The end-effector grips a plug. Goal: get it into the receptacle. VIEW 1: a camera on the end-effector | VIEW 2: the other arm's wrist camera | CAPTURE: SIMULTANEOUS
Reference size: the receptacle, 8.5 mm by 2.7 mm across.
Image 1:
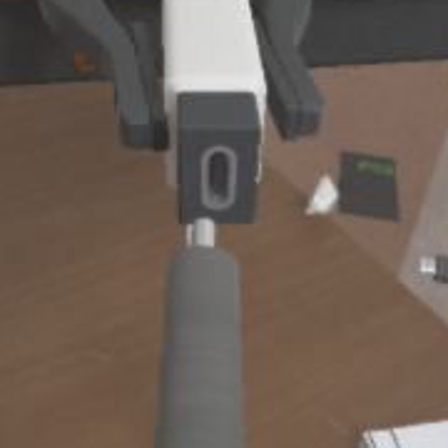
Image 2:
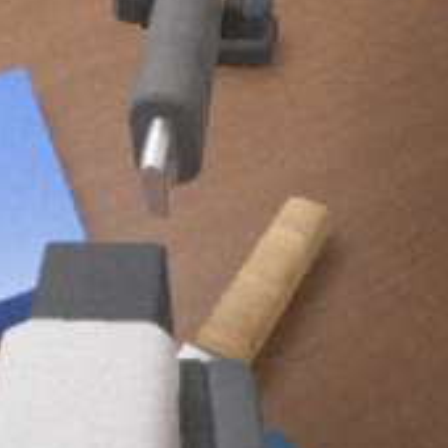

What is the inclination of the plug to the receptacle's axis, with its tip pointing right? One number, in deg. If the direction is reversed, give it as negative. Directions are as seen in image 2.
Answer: -3.4
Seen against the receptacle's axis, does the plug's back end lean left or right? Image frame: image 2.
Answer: Right
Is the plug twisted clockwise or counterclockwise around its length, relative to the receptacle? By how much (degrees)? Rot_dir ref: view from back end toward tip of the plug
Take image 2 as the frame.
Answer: 1.5 deg clockwise
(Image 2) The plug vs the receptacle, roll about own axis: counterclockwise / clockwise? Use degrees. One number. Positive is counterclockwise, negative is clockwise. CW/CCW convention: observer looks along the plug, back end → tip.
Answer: -1.5
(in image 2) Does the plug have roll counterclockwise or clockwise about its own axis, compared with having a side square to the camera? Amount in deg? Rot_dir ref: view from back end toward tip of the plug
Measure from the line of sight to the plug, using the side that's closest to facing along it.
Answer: 13.0 deg clockwise
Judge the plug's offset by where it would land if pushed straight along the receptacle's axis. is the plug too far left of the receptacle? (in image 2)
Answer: no
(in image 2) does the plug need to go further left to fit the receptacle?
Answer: yes
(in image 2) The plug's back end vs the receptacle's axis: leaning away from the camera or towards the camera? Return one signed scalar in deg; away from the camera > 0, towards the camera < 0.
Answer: -0.5
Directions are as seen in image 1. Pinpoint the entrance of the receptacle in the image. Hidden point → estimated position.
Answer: x=218, y=178
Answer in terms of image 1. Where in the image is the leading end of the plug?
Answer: x=202, y=244
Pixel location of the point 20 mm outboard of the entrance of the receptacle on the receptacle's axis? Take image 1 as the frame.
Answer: x=230, y=291
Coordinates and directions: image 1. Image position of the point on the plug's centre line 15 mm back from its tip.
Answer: x=200, y=345
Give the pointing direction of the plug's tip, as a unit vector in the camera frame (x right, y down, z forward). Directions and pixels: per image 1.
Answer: [-0.05, -0.66, 0.75]
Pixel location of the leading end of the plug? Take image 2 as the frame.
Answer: x=155, y=193
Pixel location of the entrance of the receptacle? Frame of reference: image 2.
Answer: x=114, y=296
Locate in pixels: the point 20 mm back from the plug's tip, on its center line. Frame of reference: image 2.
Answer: x=179, y=69
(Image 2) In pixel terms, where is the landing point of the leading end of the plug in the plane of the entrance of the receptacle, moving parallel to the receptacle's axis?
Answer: x=143, y=296
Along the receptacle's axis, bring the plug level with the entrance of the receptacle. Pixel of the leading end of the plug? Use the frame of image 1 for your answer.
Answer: x=198, y=178
